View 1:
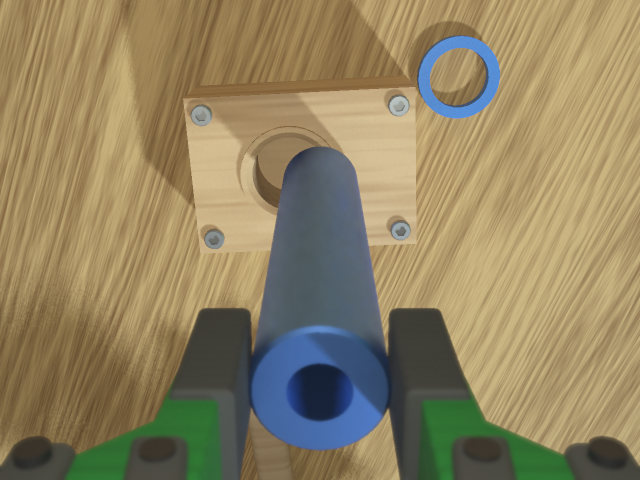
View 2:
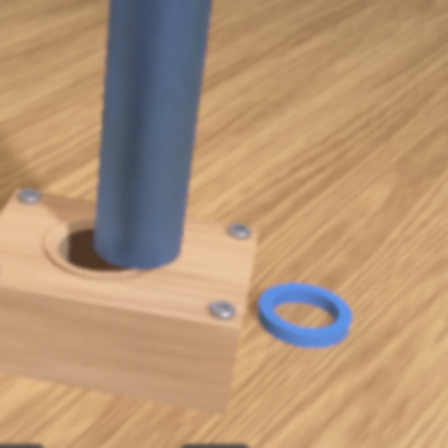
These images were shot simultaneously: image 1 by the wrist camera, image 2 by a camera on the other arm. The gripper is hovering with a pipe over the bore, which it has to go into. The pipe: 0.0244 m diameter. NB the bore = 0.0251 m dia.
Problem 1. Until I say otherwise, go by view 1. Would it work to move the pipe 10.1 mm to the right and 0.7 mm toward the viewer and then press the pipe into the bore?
Not yet. That move goes the wrong way. Move the pipe 10.1 mm to the left and 0.7 mm toward the viewer. Then push it straight in.
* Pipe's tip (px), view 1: (320, 182)
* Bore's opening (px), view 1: (289, 176)
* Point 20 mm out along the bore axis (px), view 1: (287, 193)
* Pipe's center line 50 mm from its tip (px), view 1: (320, 236)
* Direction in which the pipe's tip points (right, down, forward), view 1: [0.00, -0.35, 0.94]
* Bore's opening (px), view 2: (103, 244)
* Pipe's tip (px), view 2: (137, 245)
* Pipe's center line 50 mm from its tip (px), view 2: (154, 72)
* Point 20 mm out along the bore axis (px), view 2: (108, 180)
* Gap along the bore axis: 2.8 mm
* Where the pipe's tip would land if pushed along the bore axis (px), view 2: (136, 254)
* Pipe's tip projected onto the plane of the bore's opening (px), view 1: (320, 180)
